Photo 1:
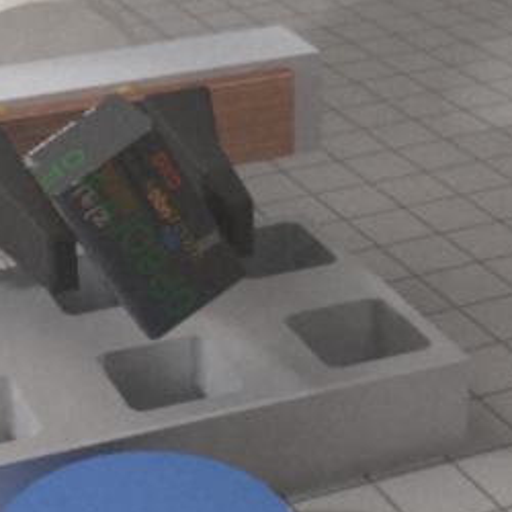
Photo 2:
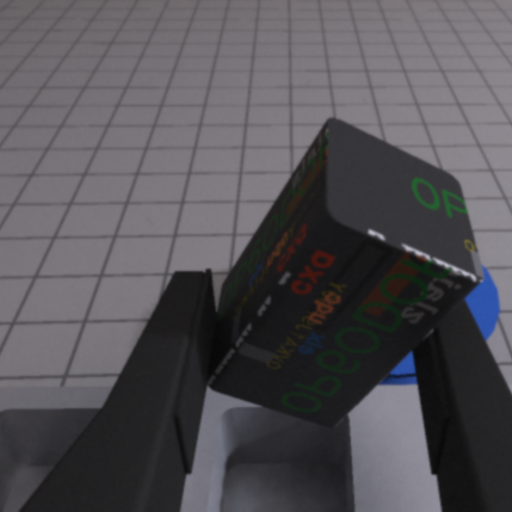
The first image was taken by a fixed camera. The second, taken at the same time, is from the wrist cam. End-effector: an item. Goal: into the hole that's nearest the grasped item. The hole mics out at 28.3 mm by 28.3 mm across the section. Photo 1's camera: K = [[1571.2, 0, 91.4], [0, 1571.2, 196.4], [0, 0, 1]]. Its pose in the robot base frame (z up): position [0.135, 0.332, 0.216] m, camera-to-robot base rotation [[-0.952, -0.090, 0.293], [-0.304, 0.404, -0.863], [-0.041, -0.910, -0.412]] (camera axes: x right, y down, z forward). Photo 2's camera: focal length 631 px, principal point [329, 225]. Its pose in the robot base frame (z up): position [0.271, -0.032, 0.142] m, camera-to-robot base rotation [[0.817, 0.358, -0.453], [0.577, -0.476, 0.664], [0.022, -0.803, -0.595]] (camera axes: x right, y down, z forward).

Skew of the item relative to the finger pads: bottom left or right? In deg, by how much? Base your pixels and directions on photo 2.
left, 28 degrees

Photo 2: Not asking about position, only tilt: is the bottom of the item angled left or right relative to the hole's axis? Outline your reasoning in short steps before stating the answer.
Bottom at [278, 350]
30 mm back along its center line: [360, 247]
If it were straight, that would be at [273, 221]
The difference has a component of 86.0 px right
At about 6.22 px/mm, that's 86.0 / 6.22 = 13.8 mm
Its rear end leans asin(13.8 / 30) = 27° that way, so its bottom points left
So: left

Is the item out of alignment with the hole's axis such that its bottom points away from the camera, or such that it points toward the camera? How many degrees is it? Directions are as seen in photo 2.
away, 6 degrees

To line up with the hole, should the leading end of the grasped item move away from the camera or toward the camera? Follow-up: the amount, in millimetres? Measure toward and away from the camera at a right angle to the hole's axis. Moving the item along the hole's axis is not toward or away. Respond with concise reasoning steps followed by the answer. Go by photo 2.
Photo 2: bottom at [278, 350], hole at [282, 464]
Photo 1: bottom at [180, 286], hole at [169, 371]
Let g be the gap along the axis, d the offset away from photo 2's camera, and s the offset to the right in photo 2
s ≈ -0.1 mm
In photo 2 it looks 20.0 mm out along the axis: 0.54 g + 0.84 d = 20.0
In photo 1 it looks 19.0 mm out along the axis: 0.86 g - 0.46 d - 0.21 s = 19.0
Solving: g = 25.9 mm, d = 7.2 mm
So: toward, 7.2 mm
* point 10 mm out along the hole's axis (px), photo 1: [168, 334]
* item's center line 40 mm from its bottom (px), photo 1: [91, 150]
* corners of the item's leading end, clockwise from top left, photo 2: [223, 277], [338, 320], [338, 431], [202, 388]
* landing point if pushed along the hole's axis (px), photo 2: [281, 434]
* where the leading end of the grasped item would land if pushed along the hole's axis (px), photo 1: [182, 385]

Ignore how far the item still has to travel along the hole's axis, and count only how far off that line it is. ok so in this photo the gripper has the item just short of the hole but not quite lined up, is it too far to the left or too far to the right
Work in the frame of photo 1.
too far to the right
